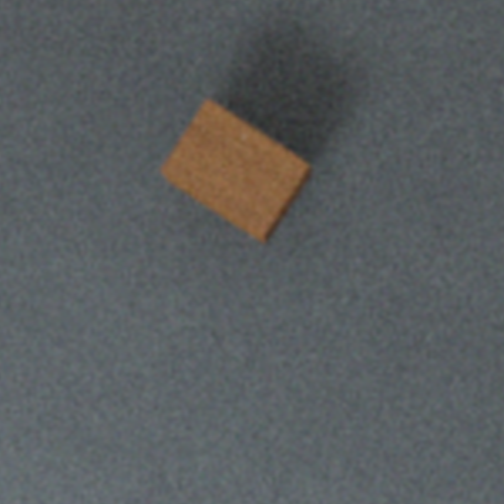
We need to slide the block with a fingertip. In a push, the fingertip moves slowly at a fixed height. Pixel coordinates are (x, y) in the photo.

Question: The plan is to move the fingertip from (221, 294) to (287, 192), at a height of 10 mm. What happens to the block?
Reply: It slides, and turns counterclockwise by about 55° (seen from above).
